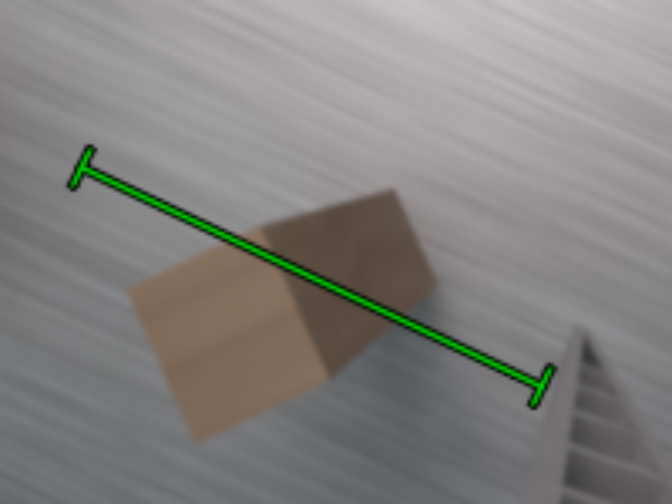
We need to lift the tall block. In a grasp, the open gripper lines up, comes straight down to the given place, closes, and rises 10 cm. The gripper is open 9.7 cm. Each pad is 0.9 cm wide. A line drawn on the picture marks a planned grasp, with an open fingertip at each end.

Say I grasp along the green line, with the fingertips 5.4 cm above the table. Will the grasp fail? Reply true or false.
false
